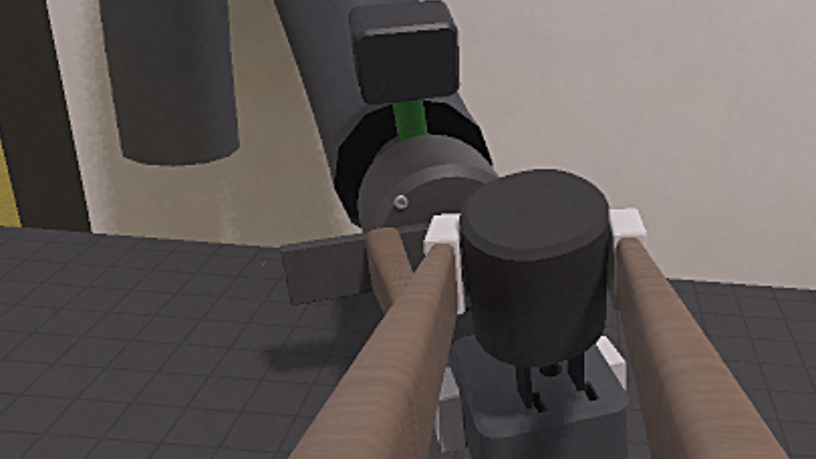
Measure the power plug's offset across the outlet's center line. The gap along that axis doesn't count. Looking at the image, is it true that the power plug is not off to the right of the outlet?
Yes
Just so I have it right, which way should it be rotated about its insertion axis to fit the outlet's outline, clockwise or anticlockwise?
Clockwise
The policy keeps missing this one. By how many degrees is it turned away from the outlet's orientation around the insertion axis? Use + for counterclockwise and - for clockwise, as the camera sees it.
5°
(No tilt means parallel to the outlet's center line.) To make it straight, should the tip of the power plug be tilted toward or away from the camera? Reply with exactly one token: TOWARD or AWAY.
TOWARD
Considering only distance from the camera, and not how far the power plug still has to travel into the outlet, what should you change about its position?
Move it farther from the camera
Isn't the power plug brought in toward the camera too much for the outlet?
Yes
